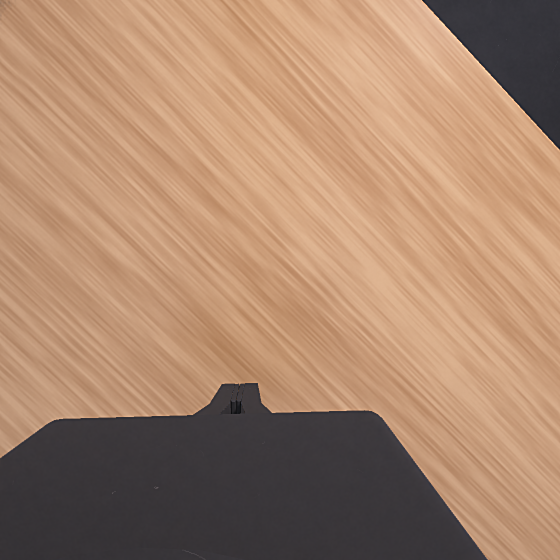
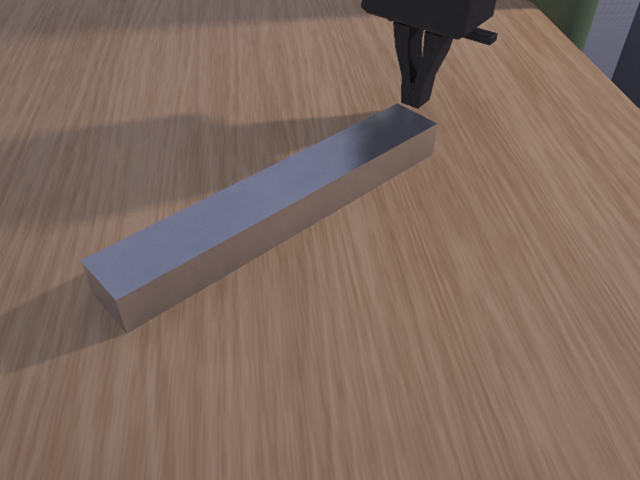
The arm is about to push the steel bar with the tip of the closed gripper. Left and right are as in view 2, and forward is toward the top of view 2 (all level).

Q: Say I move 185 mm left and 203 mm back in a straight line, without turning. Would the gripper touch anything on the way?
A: Yes.
